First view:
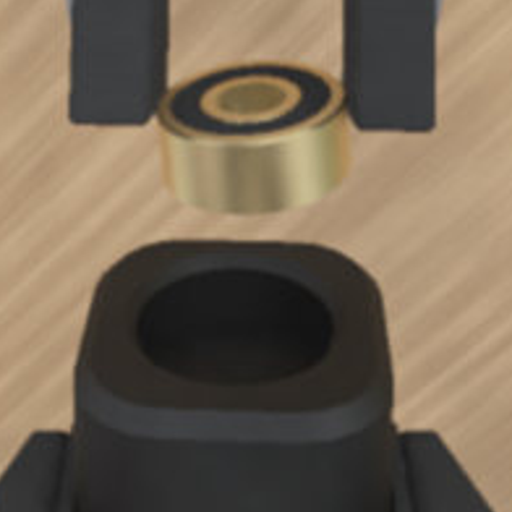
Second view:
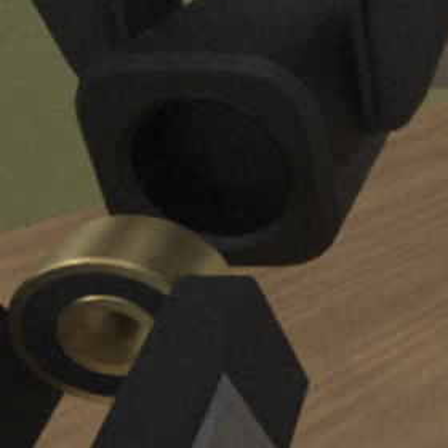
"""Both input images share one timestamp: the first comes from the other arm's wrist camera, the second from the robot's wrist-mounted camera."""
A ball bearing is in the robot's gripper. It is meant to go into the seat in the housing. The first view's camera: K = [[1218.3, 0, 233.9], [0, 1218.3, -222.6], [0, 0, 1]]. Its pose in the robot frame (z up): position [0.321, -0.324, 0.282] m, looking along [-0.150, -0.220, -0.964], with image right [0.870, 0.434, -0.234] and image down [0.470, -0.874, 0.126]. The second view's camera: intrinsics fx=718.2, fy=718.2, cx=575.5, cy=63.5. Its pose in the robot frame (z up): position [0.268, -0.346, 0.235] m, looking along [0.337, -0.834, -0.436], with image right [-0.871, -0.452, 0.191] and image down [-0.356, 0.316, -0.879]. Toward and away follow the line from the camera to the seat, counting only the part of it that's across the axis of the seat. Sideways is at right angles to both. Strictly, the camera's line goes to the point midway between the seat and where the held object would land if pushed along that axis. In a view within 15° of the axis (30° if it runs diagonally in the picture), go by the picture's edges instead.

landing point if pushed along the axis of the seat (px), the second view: (201, 218)
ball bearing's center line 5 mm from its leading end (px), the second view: (119, 324)
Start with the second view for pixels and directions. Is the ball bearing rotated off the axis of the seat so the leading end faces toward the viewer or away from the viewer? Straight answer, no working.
away
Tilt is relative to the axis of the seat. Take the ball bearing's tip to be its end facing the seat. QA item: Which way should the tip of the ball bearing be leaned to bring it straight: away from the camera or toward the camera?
The tip should be leaned 4° toward the camera.
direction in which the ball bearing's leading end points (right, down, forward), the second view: [-0.08, -0.40, 0.91]
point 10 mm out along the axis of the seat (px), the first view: (235, 211)
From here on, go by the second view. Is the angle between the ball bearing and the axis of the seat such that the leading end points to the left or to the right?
left
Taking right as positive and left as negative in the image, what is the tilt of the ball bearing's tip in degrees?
-4°
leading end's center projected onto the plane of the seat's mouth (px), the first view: (256, 278)
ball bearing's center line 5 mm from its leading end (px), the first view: (252, 115)
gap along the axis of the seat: 12 mm
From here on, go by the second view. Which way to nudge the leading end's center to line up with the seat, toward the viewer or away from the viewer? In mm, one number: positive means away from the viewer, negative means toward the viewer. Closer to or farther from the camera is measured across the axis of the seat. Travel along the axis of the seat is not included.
-5
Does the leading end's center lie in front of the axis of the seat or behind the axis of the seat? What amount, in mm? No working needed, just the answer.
behind, 5 mm
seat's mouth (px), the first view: (234, 313)
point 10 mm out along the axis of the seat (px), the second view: (157, 232)
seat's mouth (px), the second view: (206, 177)
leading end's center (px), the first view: (257, 164)
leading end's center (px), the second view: (144, 288)
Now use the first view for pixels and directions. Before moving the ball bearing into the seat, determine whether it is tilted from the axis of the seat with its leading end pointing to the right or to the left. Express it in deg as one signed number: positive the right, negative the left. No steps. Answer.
6
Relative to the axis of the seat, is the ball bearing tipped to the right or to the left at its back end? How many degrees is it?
left, 6 degrees
